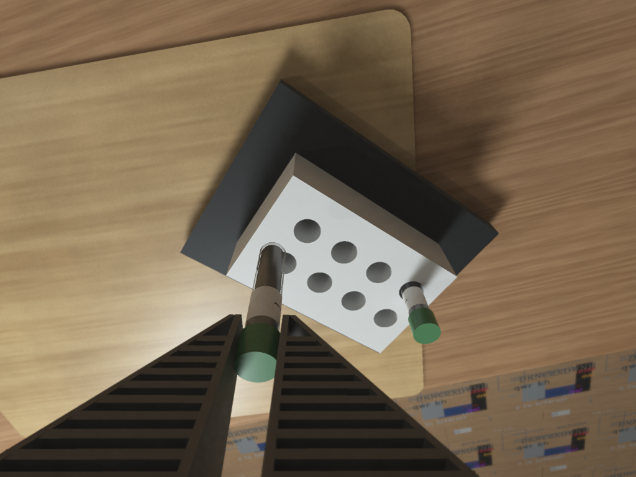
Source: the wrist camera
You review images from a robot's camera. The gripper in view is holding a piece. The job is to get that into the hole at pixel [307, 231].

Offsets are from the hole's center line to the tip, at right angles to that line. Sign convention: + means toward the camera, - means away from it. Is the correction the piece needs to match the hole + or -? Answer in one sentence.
The correction is -.
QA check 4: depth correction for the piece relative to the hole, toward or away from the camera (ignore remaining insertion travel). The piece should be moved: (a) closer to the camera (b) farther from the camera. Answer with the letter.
b
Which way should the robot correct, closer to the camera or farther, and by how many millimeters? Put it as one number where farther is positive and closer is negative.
+6 mm
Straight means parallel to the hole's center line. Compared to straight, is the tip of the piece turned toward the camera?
Yes
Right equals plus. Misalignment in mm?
-12 mm
